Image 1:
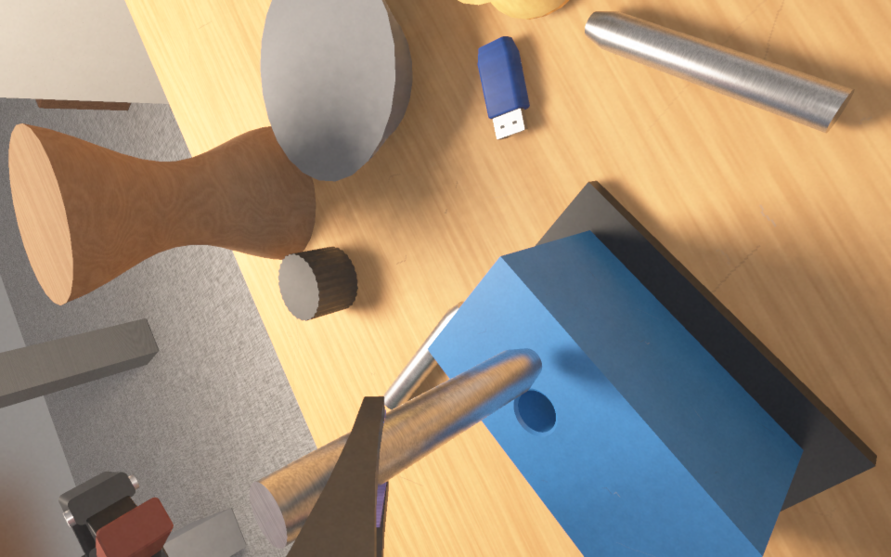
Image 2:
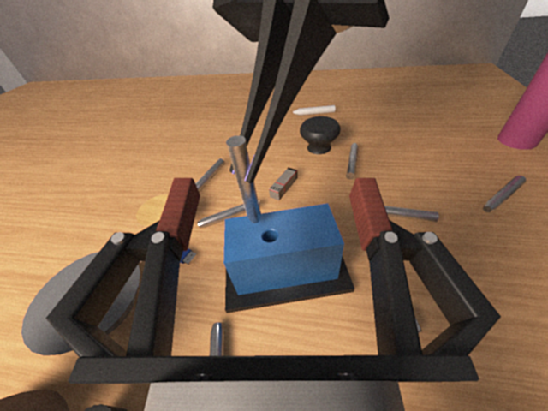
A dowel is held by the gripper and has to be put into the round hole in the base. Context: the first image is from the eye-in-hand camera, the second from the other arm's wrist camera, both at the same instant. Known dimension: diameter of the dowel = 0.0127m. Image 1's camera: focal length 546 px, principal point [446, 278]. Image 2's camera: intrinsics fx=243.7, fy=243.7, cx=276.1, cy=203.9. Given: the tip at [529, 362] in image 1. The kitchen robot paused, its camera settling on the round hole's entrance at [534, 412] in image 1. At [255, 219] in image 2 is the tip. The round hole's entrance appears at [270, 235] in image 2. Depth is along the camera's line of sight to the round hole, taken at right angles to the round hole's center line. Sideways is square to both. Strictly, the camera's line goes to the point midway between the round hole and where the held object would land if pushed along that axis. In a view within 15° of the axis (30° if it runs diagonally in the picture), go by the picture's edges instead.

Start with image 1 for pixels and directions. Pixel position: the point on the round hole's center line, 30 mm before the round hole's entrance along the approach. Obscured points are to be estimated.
[475, 455]

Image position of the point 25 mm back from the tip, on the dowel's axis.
[474, 394]

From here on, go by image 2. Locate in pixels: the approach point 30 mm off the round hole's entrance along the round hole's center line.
[266, 212]

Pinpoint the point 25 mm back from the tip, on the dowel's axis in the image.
[250, 201]

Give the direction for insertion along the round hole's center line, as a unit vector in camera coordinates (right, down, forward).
[0.09, 0.70, 0.71]

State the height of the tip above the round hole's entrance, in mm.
6

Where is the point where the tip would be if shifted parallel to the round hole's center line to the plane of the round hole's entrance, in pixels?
[256, 224]

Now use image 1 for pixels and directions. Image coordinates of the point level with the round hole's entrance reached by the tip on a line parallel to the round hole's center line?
[540, 355]

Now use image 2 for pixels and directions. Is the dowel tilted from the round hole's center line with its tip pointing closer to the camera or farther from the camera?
farther

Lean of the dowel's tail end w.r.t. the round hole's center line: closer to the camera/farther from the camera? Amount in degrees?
2.9 degrees closer

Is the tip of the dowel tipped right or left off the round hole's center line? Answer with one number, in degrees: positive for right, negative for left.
0.7

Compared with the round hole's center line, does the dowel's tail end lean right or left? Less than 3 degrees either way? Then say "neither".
neither

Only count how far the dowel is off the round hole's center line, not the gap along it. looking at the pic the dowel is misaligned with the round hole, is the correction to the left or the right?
to the right

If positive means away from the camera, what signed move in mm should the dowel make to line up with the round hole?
-16 mm

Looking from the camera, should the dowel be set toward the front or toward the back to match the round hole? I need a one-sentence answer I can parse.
It should be set toward the front.
